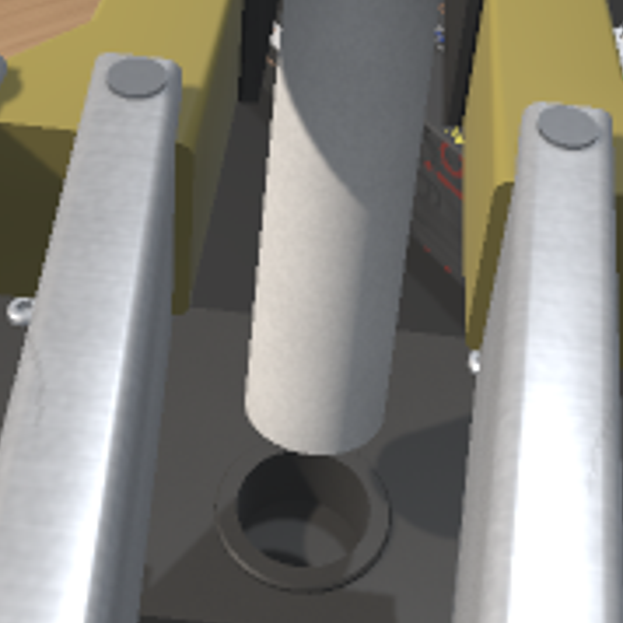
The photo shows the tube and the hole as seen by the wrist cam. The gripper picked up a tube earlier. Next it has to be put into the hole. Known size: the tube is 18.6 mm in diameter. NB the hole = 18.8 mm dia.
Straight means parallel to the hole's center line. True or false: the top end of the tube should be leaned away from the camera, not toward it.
False

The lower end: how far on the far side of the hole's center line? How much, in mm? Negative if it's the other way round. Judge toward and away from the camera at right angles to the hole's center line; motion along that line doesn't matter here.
1

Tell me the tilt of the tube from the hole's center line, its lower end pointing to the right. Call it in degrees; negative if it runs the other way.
-0.2

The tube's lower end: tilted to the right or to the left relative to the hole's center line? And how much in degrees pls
left, 0.2°

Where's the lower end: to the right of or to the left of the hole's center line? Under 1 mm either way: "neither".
neither
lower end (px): [314, 405]
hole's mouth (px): [303, 506]
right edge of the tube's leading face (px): [383, 413]
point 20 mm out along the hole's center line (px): [314, 405]
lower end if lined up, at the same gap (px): [314, 410]
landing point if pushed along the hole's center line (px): [304, 501]
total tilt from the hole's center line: 9.5°
